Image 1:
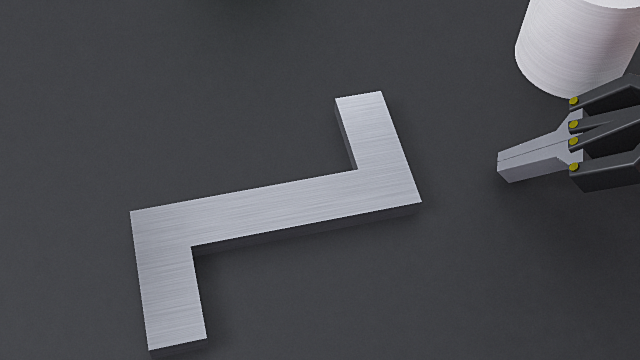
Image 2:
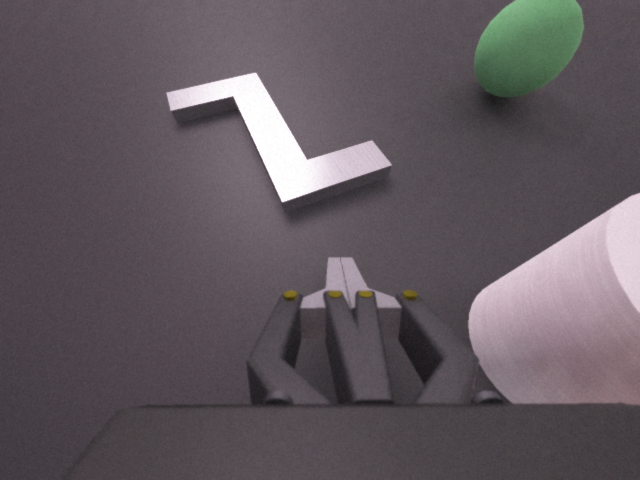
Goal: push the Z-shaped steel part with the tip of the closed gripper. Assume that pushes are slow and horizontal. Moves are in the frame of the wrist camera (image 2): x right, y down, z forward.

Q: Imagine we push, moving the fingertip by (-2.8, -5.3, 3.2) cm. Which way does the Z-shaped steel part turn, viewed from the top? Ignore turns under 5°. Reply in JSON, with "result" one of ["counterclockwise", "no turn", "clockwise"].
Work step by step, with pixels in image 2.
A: The push goes from (340, 268) to (292, 178).
In image 2, it goes mostly up.
The center of mass is at (267, 131).
The push's line passes through the center of mass.
Pushing up, through the center of mass, slides it with almost no turn.
Answer: {"result": "no turn"}
